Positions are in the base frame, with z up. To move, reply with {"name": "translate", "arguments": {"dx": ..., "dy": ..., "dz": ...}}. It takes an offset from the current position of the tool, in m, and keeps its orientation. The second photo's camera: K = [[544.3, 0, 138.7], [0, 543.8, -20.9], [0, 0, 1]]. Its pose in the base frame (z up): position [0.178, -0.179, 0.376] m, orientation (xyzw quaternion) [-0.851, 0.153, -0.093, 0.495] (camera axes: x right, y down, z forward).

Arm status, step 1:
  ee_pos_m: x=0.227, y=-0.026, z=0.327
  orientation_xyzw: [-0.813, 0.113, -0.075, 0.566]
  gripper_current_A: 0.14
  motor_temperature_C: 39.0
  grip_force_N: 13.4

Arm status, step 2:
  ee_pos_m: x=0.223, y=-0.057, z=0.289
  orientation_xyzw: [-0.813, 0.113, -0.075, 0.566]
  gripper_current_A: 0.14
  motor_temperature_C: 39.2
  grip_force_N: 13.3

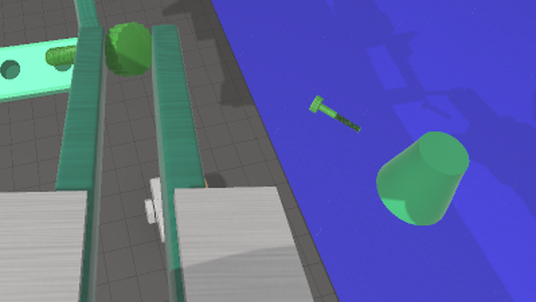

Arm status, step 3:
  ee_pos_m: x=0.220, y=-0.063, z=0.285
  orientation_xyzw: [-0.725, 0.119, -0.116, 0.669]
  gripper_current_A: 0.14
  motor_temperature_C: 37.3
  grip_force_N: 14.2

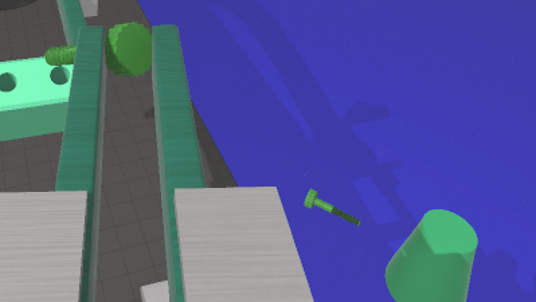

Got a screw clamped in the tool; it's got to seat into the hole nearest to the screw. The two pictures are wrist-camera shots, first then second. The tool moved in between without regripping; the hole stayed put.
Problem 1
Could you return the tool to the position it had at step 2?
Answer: {"name": "translate", "arguments": {"dx": 0.003, "dy": 0.006, "dz": 0.004}}
